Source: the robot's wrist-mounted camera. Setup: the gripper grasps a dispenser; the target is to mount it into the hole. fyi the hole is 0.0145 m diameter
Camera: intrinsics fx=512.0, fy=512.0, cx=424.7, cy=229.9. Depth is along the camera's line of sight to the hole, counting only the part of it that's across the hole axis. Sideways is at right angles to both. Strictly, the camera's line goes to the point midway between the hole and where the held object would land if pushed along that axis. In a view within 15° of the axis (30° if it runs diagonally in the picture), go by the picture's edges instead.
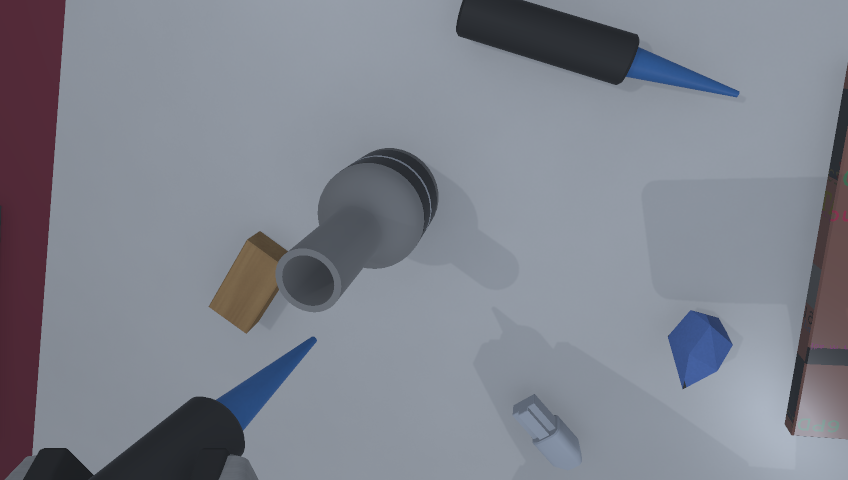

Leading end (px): [313, 339]
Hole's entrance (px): [307, 281]
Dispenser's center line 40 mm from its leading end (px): [199, 442]
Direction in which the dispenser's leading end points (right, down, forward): [0.40, -0.34, 0.85]
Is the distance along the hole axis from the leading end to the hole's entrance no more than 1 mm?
Yes
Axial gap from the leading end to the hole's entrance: 0 mm
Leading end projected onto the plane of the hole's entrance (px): [314, 338]
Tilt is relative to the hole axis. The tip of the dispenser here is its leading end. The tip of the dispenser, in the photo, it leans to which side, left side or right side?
right
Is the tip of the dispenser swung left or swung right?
It's swung right.
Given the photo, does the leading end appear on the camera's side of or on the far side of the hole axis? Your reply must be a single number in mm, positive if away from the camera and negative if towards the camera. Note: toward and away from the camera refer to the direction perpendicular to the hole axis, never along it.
13
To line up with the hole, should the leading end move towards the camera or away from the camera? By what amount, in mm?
Towards, 13 mm
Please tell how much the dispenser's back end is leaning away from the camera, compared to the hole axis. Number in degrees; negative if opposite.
8.3
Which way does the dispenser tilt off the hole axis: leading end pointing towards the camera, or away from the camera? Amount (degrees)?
Towards, 8.3°
